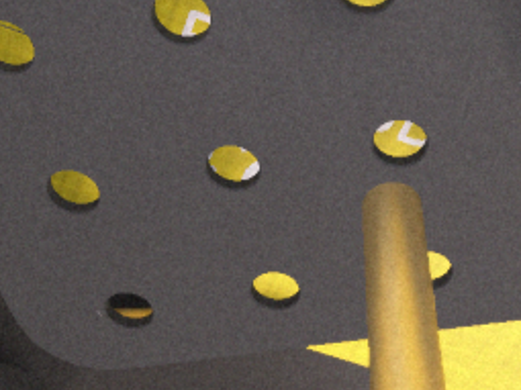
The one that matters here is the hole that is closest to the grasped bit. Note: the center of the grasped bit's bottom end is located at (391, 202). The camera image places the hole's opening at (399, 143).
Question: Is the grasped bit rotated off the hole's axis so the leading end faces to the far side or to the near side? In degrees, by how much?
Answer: near side, 1°
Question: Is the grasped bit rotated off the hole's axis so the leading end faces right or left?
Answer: left
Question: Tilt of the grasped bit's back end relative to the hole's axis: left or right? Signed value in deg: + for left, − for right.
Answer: -3
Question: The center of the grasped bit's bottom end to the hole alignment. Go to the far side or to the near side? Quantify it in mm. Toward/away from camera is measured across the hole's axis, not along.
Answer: far side, 7.0 mm
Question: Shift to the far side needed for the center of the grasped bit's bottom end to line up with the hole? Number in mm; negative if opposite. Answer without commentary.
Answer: 7.0
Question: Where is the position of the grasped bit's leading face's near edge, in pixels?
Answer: (391, 183)
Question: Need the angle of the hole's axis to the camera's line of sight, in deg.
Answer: 34°
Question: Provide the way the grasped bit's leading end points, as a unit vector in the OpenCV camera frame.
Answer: [-0.05, -0.57, 0.82]
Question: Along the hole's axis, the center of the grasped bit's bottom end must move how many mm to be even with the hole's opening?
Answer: 22.4 mm
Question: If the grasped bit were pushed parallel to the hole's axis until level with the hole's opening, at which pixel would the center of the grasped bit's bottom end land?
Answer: (392, 102)
